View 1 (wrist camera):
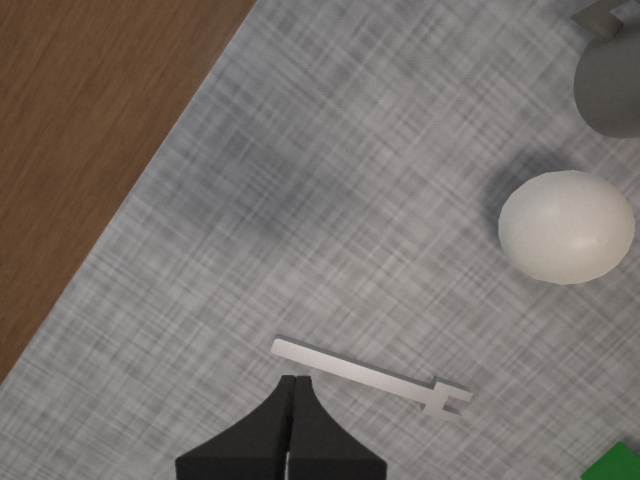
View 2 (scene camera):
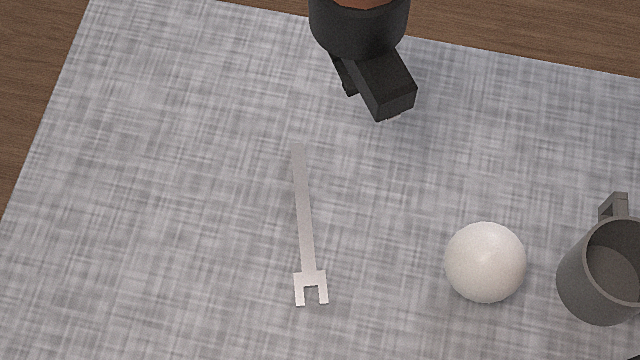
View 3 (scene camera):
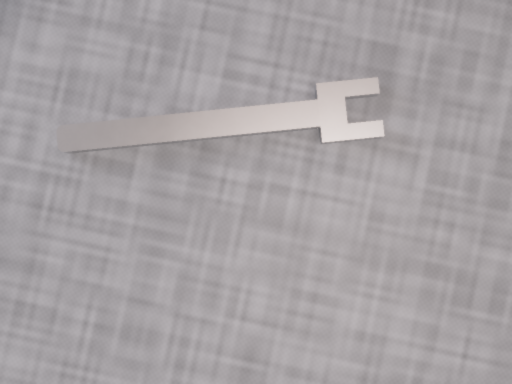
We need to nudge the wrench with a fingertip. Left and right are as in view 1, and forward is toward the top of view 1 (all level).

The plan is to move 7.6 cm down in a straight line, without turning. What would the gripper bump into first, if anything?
Nothing
